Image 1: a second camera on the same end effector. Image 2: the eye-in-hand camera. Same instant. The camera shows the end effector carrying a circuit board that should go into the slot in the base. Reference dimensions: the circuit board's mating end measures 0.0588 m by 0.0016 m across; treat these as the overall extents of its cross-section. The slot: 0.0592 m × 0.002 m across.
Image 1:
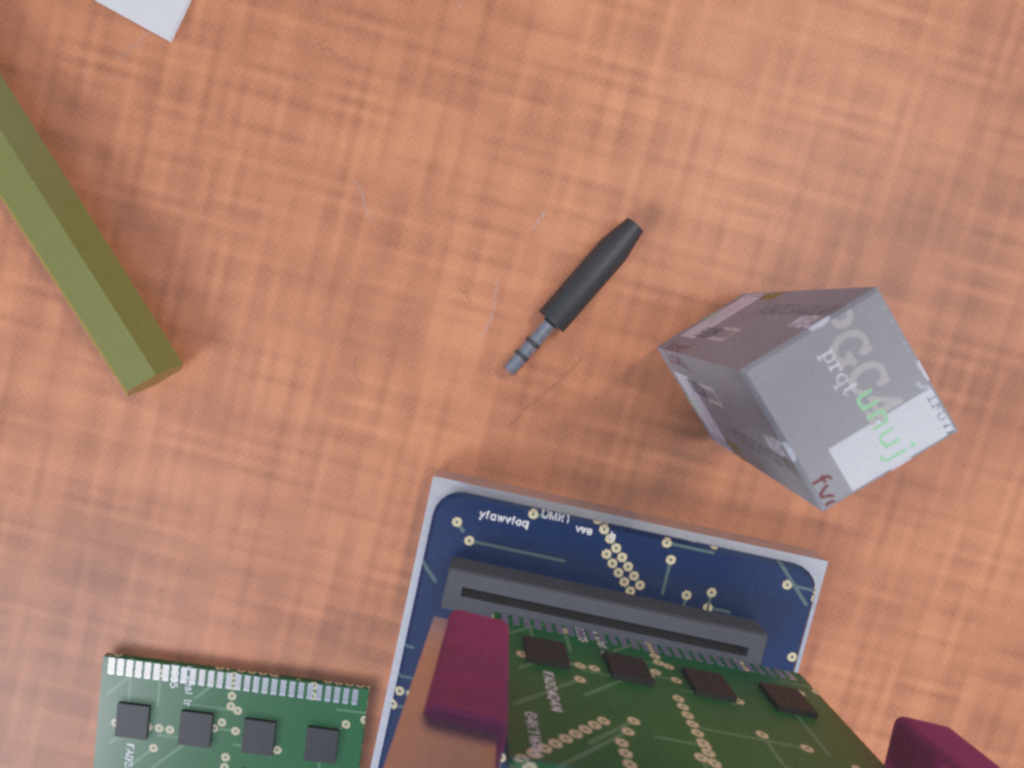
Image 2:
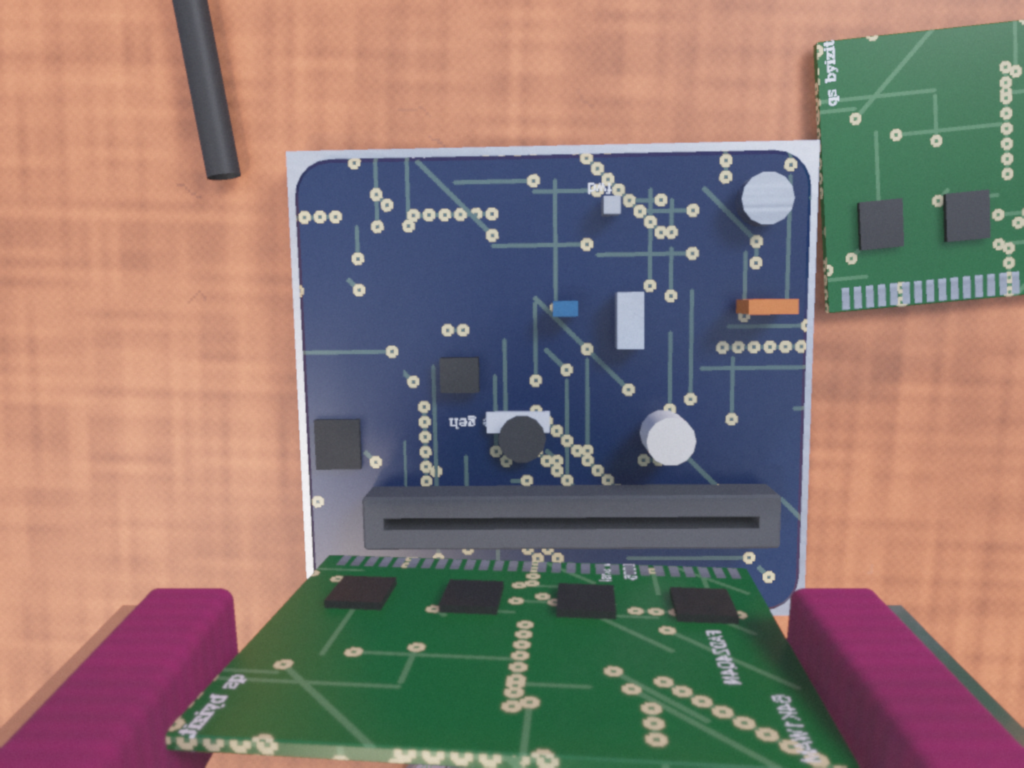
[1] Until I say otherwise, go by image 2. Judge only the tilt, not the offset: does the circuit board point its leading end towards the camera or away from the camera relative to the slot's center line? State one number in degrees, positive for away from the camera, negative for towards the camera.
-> -1

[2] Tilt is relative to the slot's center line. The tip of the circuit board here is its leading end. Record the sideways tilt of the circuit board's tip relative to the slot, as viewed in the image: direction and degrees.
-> Right, 4°

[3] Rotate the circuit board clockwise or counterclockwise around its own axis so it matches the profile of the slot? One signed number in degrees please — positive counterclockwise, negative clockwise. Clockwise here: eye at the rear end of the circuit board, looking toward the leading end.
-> 1

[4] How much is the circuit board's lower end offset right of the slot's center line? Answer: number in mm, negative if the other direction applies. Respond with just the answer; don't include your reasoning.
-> -6.0

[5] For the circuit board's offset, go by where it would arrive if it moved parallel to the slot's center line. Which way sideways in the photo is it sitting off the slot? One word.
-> left

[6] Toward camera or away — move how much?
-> 1.9 mm toward the camera.
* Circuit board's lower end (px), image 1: (648, 646)
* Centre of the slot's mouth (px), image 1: (605, 622)
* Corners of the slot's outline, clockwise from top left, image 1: (465, 587), (746, 647), (743, 656), (463, 596)
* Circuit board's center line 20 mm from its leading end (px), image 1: (679, 703)
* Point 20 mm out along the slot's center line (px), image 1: (620, 669)
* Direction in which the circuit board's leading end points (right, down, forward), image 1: [-0.07, -0.10, 0.99]
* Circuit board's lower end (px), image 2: (532, 566)
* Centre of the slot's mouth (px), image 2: (570, 523)
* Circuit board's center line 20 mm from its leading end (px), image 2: (521, 630)
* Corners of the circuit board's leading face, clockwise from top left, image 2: (335, 554), (739, 567), (738, 578), (336, 565)
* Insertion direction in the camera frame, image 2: [0.03, -0.12, 0.99]
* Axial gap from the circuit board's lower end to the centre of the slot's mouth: 12.9 mm
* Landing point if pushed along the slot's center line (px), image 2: (532, 537)
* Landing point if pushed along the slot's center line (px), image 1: (636, 617)

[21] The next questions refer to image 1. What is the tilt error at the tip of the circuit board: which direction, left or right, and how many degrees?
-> Left, 3°

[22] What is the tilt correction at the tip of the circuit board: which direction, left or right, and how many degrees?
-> Right, 3°
